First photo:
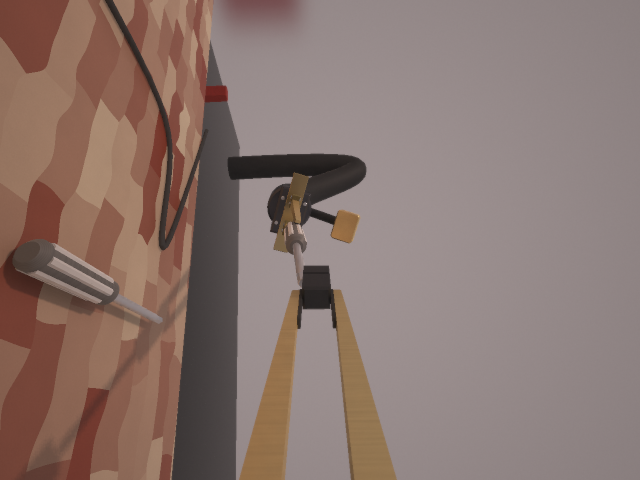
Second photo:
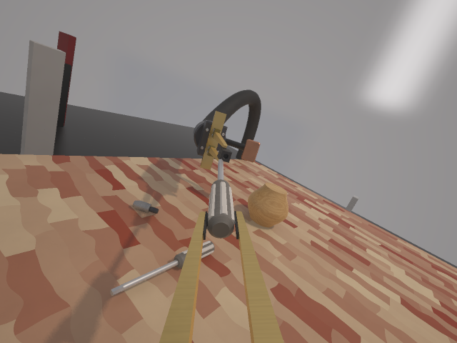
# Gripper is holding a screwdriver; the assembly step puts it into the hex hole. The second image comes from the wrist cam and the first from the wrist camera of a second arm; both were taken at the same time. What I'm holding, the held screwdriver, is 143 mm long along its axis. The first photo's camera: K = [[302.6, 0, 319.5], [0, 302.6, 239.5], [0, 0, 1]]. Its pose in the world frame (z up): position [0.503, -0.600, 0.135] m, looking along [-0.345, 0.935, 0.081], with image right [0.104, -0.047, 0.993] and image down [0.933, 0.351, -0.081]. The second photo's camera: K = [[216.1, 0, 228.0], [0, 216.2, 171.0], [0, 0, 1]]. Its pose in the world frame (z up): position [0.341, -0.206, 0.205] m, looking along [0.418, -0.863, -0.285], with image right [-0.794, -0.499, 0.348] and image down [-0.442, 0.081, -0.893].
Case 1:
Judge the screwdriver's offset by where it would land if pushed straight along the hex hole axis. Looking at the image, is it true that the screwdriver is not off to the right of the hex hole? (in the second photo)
Yes
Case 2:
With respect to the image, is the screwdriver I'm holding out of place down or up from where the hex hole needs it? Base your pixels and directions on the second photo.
down
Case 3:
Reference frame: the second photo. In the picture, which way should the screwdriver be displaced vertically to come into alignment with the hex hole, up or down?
Up
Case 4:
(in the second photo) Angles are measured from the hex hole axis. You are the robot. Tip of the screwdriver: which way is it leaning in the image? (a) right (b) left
a
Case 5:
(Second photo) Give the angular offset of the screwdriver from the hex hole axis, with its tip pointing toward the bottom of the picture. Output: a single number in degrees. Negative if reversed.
-4.0
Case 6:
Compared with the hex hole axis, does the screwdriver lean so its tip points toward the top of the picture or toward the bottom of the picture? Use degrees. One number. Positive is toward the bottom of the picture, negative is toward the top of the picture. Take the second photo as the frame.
-4.0
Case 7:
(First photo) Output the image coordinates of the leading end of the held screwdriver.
[303, 283]
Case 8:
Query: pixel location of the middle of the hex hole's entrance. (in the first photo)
[316, 275]
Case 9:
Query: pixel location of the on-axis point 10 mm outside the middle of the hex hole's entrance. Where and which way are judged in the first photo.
[316, 267]
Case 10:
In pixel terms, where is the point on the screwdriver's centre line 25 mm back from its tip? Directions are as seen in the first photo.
[300, 268]
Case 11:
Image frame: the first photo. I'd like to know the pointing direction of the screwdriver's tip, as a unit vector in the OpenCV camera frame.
[0.12, 0.24, -0.96]
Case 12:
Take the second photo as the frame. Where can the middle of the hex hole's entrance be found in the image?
[225, 156]
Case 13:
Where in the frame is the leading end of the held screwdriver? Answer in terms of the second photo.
[220, 161]
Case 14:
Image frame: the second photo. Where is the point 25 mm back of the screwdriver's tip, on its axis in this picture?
[220, 167]
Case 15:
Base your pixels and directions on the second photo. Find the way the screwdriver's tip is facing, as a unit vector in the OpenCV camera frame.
[-0.04, -0.34, 0.94]
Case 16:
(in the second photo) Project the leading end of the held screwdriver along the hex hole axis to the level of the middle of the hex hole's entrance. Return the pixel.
[220, 161]
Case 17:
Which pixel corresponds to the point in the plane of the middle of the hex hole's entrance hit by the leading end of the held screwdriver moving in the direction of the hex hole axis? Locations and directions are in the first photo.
[303, 283]
